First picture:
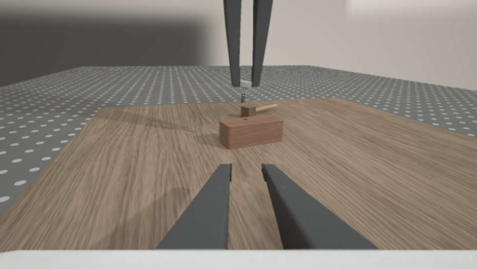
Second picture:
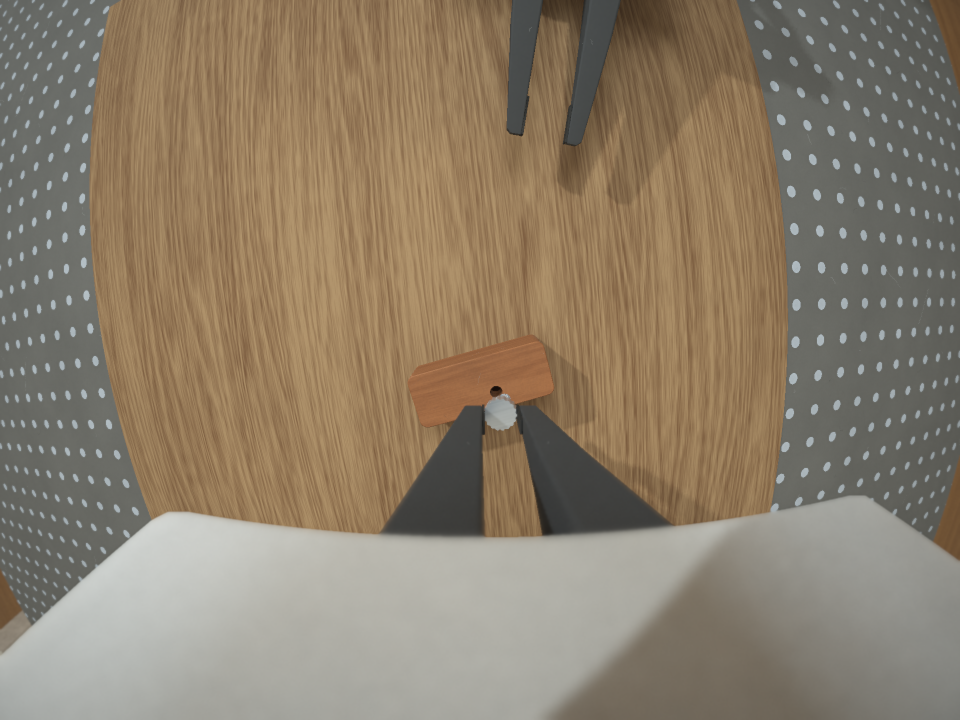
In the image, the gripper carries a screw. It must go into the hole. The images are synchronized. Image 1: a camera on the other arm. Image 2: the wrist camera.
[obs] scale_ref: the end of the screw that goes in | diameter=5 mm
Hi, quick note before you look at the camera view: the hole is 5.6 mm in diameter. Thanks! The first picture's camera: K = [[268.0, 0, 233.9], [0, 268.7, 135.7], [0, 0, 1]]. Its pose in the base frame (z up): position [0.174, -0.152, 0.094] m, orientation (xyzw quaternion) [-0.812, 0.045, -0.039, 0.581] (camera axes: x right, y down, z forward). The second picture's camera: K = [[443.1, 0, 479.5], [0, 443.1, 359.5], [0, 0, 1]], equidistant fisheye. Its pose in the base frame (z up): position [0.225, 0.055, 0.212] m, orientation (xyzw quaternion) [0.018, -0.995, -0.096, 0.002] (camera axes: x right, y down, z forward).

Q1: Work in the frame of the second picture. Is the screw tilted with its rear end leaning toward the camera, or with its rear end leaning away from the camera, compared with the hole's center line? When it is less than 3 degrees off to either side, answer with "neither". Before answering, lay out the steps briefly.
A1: Leading end at x=504, y=399
20 mm back along its center line: x=500, y=413
If it were straight, that would be at x=507, y=414
The difference has a component of 1.8 px toward the camera
At about 2.63 px/mm, that's 1.8 / 2.63 = 0.7 mm
Its rear end leans asin(0.7 / 20) = 2° that way, so its leading end points away from the camera
=> neither
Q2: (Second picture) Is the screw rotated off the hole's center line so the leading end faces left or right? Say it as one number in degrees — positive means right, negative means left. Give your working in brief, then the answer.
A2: Leading end at x=504, y=399
20 mm back along its center line: x=500, y=413
If it were straight, that would be at x=507, y=414
The difference has a component of 7.2 px left
At about 2.77 px/mm, that's 7.2 / 2.77 = 2.6 mm
Its rear end leans asin(2.6 / 20) = 7° that way, so its leading end points right
=> 7
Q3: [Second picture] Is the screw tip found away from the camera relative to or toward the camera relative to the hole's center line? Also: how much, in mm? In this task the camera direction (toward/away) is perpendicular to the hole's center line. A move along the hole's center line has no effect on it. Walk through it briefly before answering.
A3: The second picture: leading end at x=504, y=399, hole at x=496, y=391
The first picture: leading end at x=242, y=103, hole at x=244, y=119
Let g be the gap along the axis, d the offset away from the second picture's camera, and s the offset to the right in the second picture
s ≈ 3.0 mm
In the second picture it looks 3.4 mm out along the axis: 0.26 g + 0.96 d - 0.03 s = 3.4
In the first picture it looks 15.7 mm out along the axis: 0.97 g + 0.24 d - 0.09 s = 15.7
Solving: g = 16.7 mm, d = -0.9 mm
=> Toward, 0.9 mm
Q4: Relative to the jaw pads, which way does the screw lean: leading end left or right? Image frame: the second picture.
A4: Right
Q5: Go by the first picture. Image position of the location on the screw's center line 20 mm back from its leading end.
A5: x=245, y=82
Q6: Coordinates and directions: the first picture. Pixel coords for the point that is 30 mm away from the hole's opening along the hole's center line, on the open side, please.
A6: x=245, y=89
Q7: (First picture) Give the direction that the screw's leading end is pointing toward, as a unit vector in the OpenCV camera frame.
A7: [-0.14, 0.94, 0.31]
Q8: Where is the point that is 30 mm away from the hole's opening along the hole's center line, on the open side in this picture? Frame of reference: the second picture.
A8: x=499, y=412
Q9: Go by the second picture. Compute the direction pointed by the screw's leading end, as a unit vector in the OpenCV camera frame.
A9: [0.13, -0.18, 0.98]
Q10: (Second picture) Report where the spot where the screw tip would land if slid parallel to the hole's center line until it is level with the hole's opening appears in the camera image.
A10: x=502, y=388
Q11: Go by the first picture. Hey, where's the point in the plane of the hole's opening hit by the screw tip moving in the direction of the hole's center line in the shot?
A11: x=242, y=119
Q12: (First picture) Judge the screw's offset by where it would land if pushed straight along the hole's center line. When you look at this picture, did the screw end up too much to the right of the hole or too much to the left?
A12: left
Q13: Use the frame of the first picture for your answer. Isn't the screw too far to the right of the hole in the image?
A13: No
